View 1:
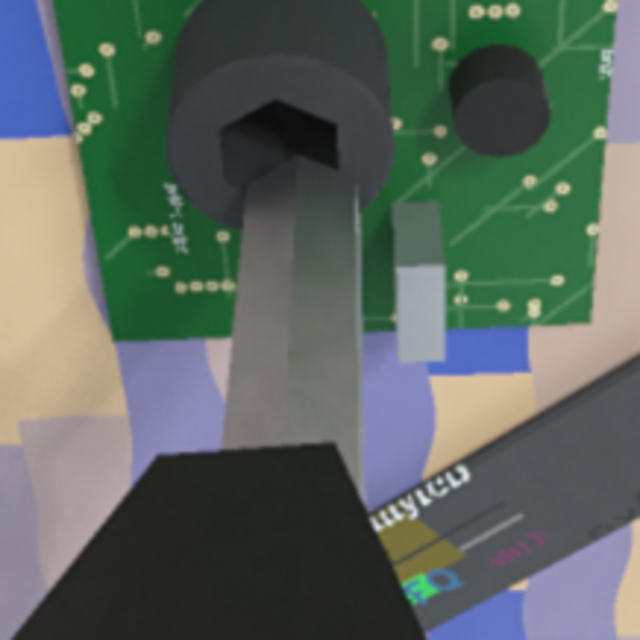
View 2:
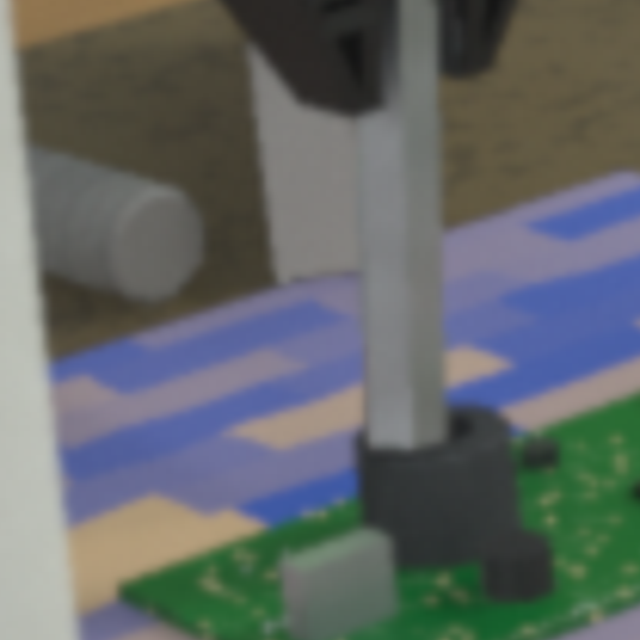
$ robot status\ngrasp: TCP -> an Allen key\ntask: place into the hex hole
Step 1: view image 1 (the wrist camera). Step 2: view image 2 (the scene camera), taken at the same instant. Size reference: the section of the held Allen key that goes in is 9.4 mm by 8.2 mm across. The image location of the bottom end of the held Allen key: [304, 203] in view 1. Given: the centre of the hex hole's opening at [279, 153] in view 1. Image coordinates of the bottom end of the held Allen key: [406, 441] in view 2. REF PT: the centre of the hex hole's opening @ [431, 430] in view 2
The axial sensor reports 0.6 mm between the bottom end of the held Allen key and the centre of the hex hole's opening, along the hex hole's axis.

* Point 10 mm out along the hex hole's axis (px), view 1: [278, 239]
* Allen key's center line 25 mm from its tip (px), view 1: [295, 419]
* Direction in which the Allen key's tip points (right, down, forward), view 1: [0.03, -0.52, 0.85]
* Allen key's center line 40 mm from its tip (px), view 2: [395, 70]
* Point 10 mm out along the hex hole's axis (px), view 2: [421, 342]
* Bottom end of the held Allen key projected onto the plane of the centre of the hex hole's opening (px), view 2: [406, 446]
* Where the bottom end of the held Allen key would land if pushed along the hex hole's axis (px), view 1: [304, 199]
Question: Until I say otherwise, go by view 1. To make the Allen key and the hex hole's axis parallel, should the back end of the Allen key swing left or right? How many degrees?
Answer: Right, 1°
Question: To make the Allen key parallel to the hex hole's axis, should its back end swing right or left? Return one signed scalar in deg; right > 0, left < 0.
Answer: 1
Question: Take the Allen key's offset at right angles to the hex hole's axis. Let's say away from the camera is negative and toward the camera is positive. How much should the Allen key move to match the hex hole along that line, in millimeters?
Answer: +4 mm
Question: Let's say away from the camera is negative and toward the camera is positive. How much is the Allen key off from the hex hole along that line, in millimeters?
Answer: -4 mm
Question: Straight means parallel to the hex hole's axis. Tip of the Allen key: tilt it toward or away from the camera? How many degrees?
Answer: Toward, 6°
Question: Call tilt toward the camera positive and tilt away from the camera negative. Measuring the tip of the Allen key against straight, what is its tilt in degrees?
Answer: -6°
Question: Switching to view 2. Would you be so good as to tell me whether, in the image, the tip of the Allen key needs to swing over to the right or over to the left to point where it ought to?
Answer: It needs to swing 5° over to the right.
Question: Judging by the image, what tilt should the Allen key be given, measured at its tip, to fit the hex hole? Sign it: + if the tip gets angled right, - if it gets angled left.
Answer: 5°
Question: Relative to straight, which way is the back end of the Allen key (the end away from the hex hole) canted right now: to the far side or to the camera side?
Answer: Far side
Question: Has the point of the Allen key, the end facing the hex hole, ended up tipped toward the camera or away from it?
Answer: Toward the camera
